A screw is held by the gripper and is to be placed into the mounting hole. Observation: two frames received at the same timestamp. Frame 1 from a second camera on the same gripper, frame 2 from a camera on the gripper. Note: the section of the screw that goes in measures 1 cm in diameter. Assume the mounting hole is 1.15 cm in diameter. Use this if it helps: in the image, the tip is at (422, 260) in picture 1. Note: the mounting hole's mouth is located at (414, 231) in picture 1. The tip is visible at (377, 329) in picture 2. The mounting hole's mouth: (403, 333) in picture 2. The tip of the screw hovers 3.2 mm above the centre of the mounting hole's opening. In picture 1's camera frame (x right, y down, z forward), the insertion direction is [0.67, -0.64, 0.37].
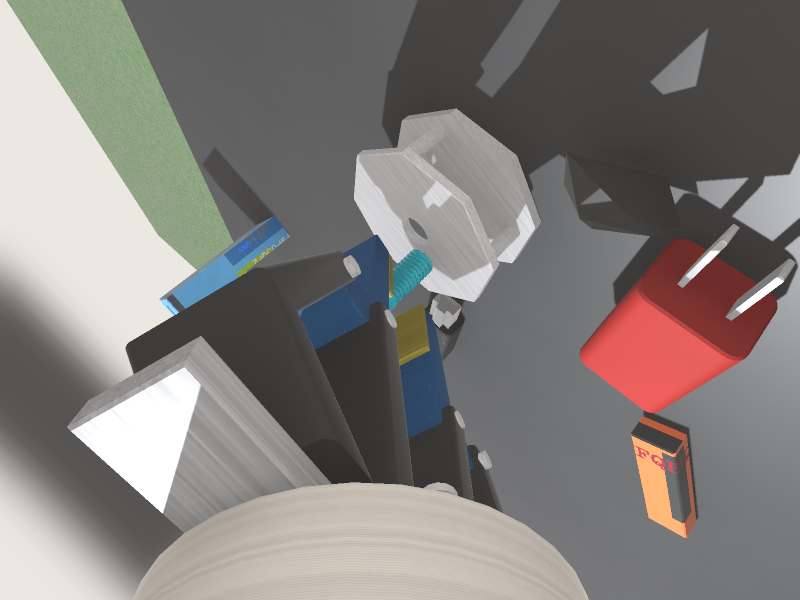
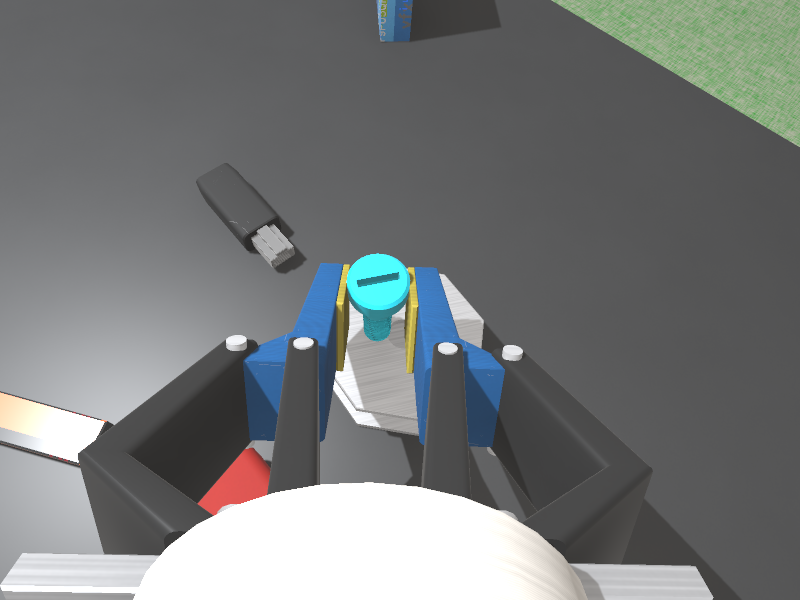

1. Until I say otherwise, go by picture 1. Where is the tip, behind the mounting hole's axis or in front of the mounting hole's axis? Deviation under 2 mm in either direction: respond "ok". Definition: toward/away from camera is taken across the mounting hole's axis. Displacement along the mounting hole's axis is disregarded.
behind
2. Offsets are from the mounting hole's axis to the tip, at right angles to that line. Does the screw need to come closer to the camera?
Yes.
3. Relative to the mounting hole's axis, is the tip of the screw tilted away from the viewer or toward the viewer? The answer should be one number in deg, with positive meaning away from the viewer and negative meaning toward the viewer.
1
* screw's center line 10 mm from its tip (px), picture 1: (402, 278)
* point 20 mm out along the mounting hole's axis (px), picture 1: (373, 268)
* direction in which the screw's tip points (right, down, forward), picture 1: [0.66, -0.64, 0.38]
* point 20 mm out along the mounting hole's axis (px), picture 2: (406, 310)
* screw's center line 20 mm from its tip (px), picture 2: (377, 305)
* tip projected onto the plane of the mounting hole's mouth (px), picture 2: (377, 332)
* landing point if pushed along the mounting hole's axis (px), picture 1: (428, 254)
